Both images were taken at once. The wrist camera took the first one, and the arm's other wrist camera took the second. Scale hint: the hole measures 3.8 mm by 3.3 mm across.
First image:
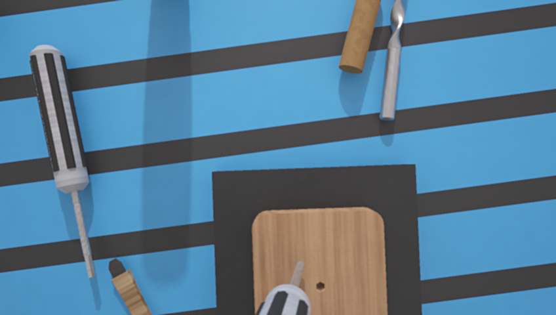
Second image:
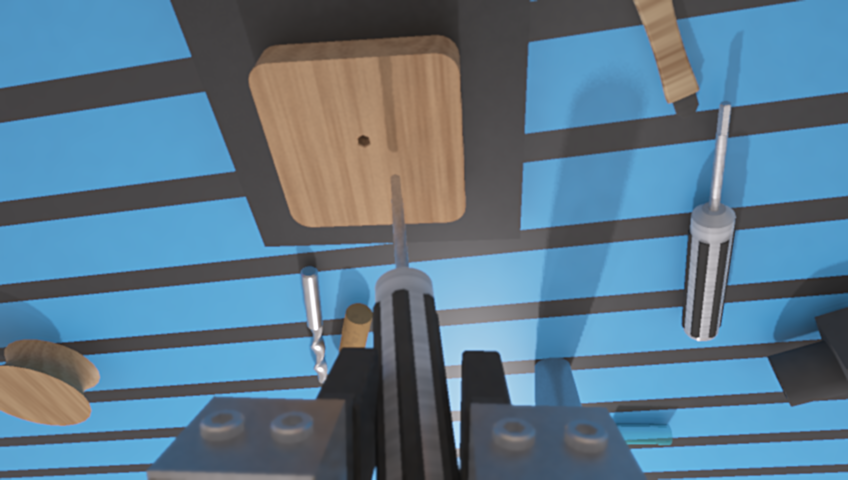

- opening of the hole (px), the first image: (320, 286)
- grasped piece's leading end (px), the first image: (300, 264)
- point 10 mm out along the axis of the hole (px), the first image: (323, 295)
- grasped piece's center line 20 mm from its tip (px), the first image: (295, 281)
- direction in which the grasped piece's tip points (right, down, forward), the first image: [0.14, 0.01, 0.99]
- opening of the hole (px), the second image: (363, 141)
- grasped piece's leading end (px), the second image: (395, 178)
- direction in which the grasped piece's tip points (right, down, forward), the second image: [-0.09, -0.66, 0.74]
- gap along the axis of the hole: 3 mm
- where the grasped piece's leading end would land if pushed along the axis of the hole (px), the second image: (396, 170)
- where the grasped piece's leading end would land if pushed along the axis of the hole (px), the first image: (300, 261)
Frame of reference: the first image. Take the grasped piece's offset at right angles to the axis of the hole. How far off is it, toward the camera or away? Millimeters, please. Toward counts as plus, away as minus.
+12 mm
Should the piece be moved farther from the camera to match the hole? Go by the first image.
Yes
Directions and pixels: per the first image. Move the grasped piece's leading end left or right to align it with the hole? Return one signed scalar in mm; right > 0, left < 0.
6
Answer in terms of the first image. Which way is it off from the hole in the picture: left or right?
Left
